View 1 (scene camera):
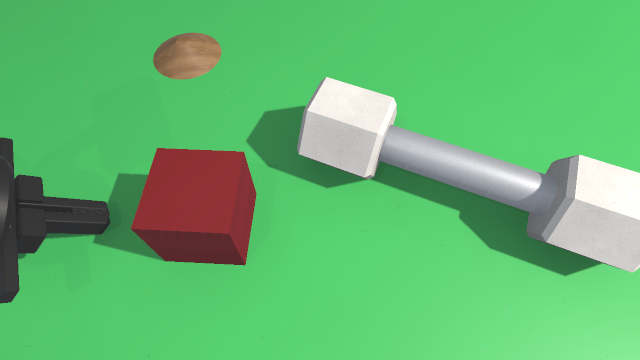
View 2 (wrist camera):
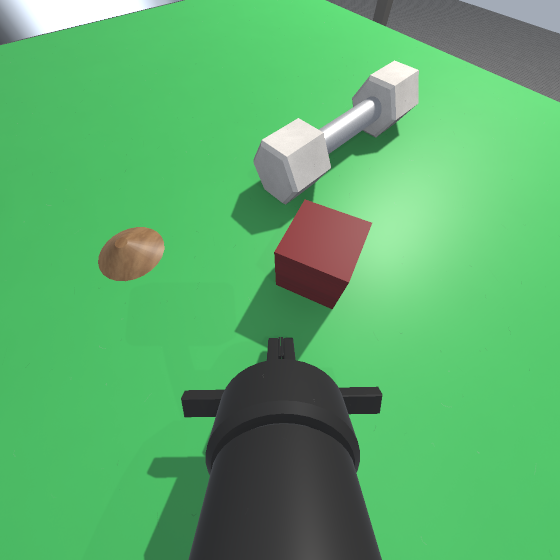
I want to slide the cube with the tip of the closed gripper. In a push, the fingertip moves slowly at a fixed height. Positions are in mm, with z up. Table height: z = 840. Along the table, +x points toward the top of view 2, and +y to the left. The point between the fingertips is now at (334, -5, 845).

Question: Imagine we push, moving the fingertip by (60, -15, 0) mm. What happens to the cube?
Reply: It slides, and turns clockwise by about 15° (seen from above).

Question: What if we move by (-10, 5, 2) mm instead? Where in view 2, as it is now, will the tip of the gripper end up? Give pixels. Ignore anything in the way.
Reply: (273, 359)
